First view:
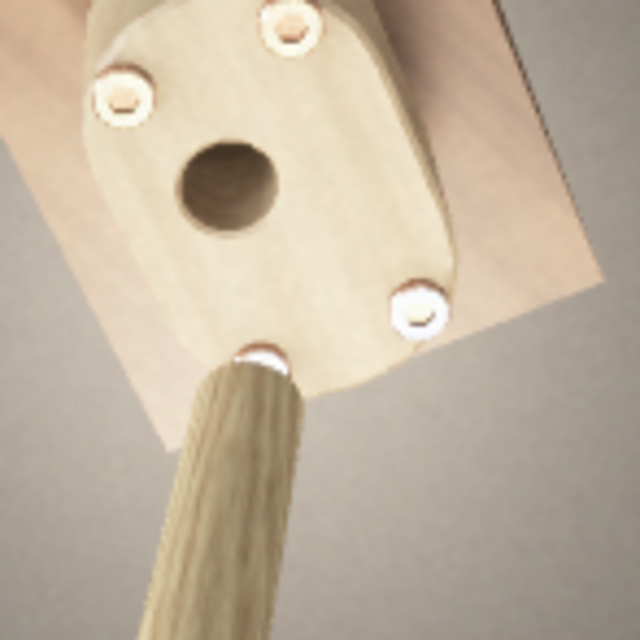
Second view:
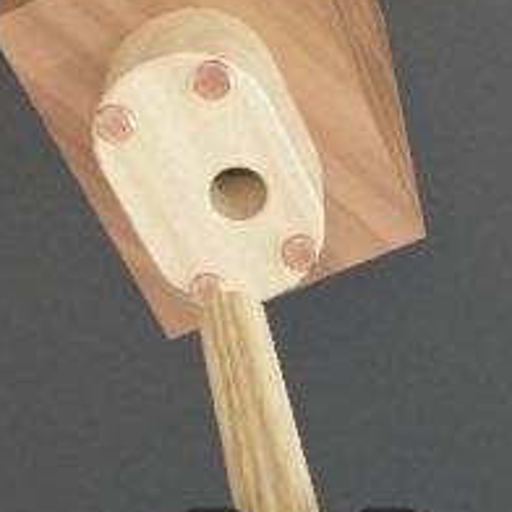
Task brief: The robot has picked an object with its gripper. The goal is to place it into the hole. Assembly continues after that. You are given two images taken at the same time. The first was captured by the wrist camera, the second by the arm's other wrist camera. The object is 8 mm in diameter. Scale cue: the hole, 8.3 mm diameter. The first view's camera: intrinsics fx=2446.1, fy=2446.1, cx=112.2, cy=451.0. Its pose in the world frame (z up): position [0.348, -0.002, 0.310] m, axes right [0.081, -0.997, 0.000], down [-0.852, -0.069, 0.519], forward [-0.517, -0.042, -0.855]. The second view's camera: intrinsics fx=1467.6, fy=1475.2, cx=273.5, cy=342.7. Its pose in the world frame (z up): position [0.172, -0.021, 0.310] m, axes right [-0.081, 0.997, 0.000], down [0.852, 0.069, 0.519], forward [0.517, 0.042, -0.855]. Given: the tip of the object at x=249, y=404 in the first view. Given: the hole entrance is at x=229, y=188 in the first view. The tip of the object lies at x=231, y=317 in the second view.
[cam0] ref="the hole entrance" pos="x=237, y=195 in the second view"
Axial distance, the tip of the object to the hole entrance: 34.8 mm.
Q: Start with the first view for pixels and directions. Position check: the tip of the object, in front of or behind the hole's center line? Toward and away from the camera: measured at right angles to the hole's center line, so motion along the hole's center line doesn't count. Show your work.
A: The first view: leading end at x=249, y=404, hole at x=229, y=188
The second view: leading end at x=231, y=317, hole at x=237, y=195
Let g be the gap along the axis, d the offset away from the first view's camera, and s the offset to the right in the first view
s ≈ -0.1 mm
In the first view it looks 15.4 mm out along the axis: 0.43 g + 0.9 d = 15.4
In the second view it looks 14.4 mm out along the axis: 0.43 g - 0.89 d + 0.15 s = 14.4
Solving: g = 34.7 mm, d = 0.6 mm
So: behind
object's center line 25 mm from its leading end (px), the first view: x=211, y=599
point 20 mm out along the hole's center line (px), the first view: x=240, y=300
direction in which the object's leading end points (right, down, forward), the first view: [0.14, -0.51, 0.85]
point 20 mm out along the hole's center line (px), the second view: x=234, y=263
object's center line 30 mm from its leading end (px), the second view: x=265, y=465
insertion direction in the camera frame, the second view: [0.00, -0.52, 0.85]
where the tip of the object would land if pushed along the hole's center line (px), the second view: x=237, y=191
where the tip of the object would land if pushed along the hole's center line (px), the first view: x=229, y=196
